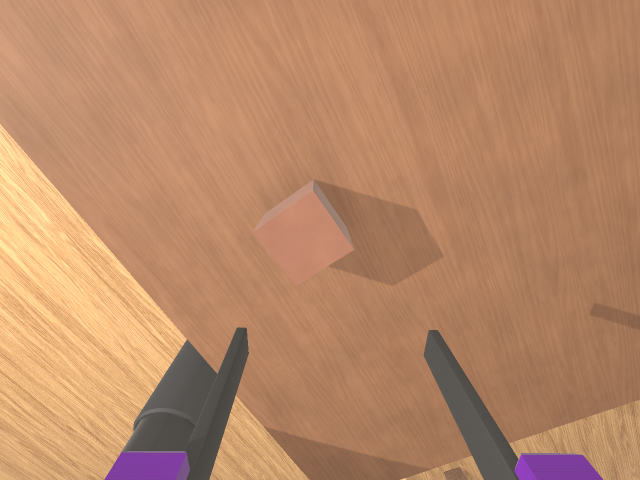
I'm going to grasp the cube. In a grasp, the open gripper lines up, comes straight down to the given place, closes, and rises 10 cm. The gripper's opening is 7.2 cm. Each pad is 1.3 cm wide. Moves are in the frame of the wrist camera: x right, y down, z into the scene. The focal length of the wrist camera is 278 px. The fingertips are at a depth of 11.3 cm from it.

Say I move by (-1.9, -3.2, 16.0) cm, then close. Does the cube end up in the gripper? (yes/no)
no

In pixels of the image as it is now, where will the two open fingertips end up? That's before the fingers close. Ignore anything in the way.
(271, 248) and (344, 250)
